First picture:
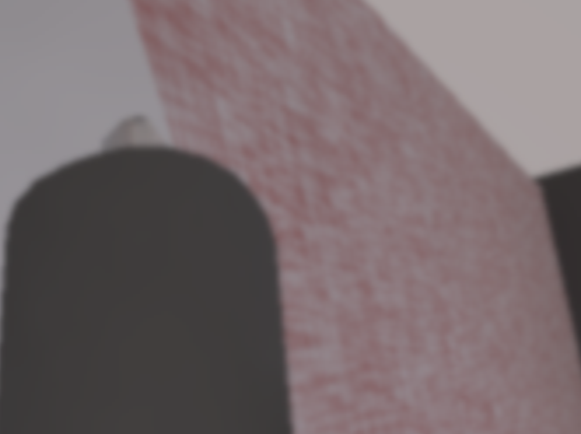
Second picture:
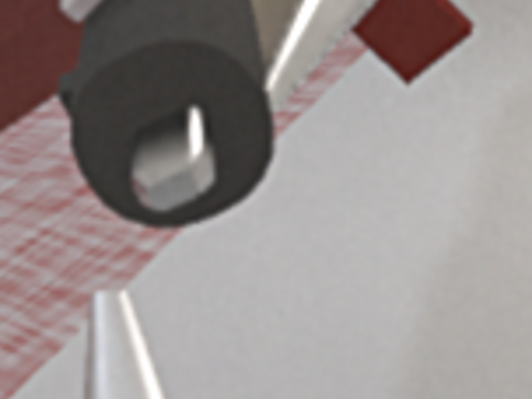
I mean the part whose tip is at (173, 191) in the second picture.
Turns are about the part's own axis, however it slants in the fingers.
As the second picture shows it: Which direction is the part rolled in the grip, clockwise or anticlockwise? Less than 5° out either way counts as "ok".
clockwise
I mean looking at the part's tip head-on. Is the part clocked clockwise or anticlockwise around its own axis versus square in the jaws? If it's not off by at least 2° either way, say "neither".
clockwise
